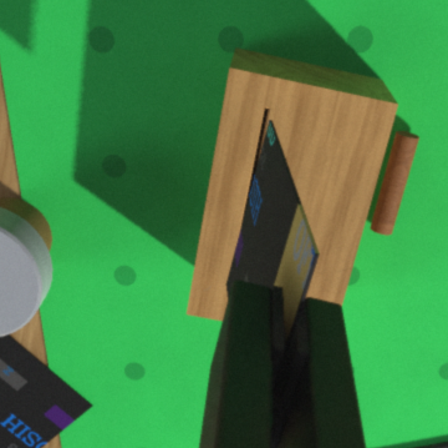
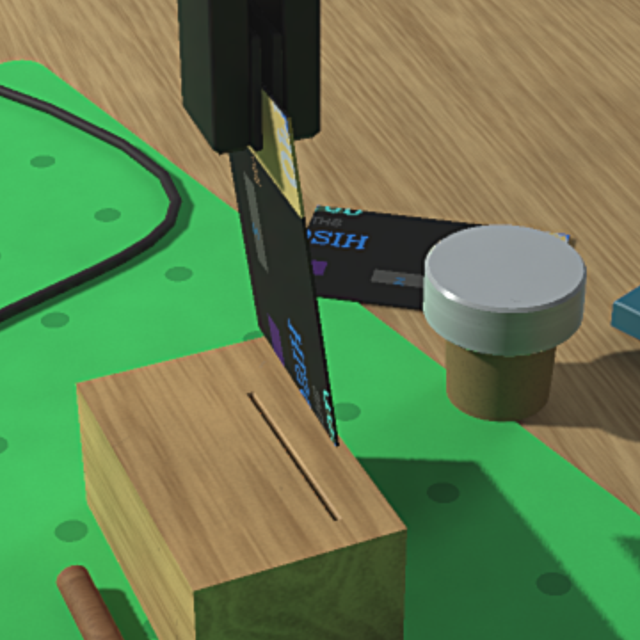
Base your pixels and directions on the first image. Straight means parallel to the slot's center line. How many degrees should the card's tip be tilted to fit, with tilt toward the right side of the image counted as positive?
6°
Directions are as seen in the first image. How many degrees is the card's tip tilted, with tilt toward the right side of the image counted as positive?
-6°
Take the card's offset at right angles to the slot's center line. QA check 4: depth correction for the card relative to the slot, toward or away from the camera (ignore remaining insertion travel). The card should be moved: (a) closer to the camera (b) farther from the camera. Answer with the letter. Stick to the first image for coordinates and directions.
b
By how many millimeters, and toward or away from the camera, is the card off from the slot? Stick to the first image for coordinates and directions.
2.6 mm toward the camera.
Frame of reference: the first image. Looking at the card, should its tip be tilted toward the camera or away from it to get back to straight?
away
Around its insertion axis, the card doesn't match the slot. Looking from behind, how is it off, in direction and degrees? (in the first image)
Clockwise by 3°
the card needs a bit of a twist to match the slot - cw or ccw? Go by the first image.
ccw
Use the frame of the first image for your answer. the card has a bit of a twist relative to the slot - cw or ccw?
cw
